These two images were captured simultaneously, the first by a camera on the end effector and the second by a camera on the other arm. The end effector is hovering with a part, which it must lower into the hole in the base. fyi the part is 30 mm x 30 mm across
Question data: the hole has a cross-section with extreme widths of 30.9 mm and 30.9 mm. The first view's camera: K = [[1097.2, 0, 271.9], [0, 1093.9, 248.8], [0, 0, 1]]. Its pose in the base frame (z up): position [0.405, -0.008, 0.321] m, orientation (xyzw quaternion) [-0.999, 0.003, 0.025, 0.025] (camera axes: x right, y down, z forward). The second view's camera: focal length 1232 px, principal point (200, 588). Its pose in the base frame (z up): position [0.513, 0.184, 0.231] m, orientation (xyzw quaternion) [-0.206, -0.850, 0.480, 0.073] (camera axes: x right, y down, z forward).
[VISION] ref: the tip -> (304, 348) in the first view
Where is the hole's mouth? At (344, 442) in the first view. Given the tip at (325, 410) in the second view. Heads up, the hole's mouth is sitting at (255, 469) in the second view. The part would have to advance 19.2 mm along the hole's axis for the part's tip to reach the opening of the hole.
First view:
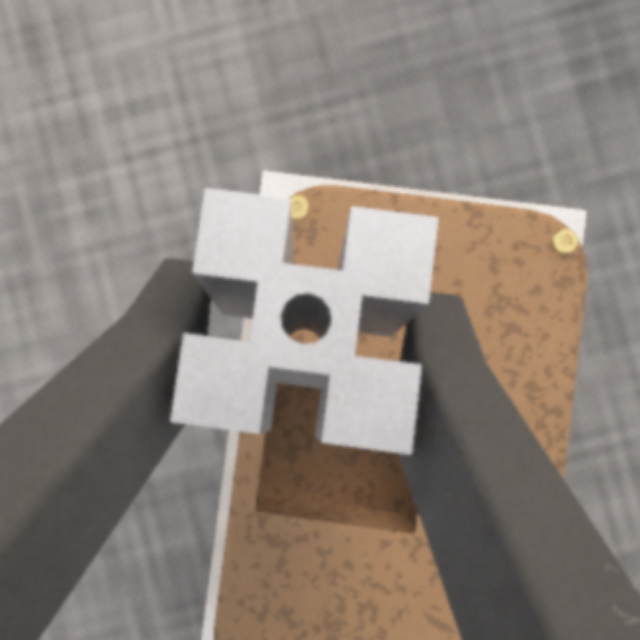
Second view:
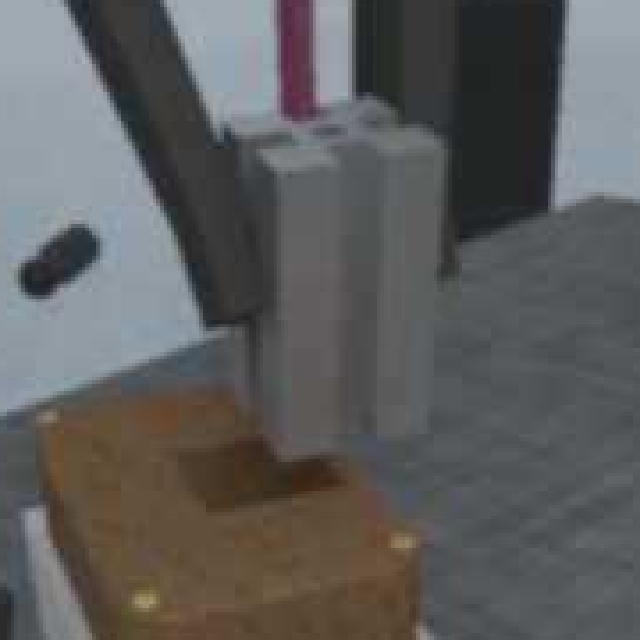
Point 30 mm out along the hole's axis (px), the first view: (347, 465)
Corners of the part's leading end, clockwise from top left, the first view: (231, 253), (399, 275), (378, 445), (207, 422)
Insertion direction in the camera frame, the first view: [0.05, 0.05, 1.00]
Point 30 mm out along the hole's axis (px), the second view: (248, 339)
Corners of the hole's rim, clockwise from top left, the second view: (168, 454), (295, 429), (348, 484), (209, 514)
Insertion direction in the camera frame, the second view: [0.07, 0.85, 0.53]
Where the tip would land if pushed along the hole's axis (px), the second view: (327, 494)
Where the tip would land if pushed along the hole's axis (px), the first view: (306, 344)

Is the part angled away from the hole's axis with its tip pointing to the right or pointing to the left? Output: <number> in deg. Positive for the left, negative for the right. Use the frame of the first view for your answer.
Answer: 2

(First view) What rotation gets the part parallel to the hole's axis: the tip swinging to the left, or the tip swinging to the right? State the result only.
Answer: Right

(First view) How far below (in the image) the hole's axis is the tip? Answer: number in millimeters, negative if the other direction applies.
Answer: -19

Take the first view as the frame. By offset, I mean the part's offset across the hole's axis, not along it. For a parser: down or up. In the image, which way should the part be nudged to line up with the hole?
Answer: down

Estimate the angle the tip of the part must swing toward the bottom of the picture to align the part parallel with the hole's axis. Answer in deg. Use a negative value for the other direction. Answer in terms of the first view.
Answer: -6

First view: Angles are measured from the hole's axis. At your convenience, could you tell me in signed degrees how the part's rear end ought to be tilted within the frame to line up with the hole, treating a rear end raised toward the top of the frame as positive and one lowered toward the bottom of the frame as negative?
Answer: -6°
